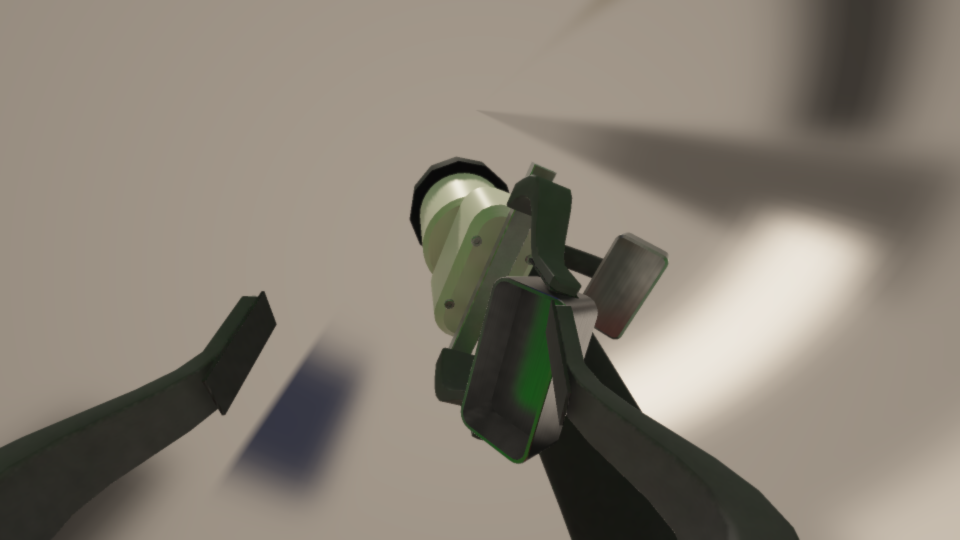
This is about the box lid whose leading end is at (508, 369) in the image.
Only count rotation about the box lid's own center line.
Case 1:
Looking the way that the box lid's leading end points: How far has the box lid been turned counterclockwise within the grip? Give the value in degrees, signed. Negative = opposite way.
-12
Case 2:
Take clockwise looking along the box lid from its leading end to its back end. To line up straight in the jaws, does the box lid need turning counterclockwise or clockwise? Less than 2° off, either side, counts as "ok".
clockwise
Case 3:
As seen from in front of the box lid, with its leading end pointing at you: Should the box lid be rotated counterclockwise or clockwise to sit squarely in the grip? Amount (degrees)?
12° clockwise
